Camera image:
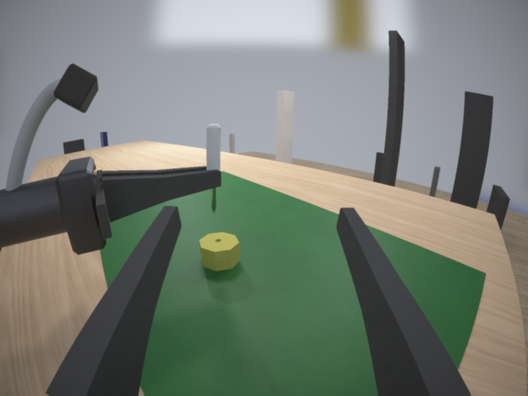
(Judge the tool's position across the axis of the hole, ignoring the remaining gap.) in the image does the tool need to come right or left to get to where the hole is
right
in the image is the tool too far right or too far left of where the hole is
too far left
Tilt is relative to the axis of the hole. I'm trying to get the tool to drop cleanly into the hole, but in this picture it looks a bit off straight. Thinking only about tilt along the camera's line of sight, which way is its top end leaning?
Toward the camera
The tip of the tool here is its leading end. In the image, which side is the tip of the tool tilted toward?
Left
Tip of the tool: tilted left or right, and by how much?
Left by 2°
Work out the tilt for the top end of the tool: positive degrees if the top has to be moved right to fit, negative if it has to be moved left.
-2°
